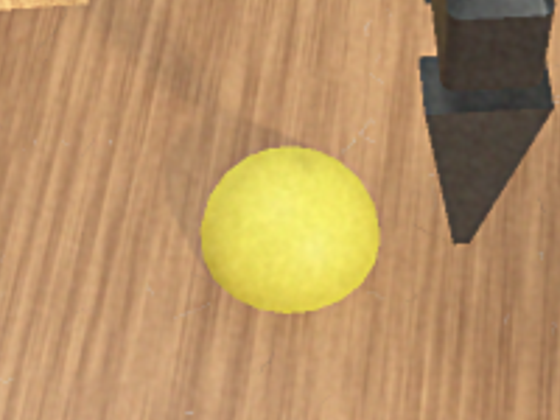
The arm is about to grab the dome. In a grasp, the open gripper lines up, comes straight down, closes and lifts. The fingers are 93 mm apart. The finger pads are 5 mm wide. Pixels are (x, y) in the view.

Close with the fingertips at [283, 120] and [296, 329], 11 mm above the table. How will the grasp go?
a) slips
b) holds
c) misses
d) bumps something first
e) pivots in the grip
b
